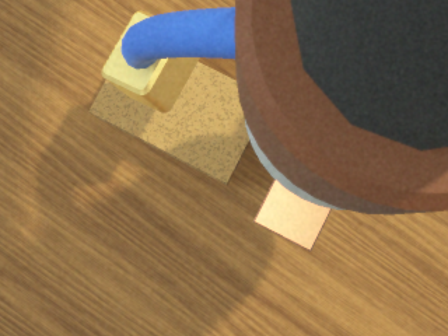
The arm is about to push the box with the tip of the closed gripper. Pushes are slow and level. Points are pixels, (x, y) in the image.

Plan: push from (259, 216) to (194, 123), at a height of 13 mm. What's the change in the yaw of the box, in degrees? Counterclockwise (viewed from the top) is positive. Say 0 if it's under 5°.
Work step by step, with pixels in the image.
In the image, it goes mostly up.
The center of mass is at (181, 108).
The push's line passes through the center of mass.
Pushing up, through the center of mass, slides it with almost no turn.
Answer: 0
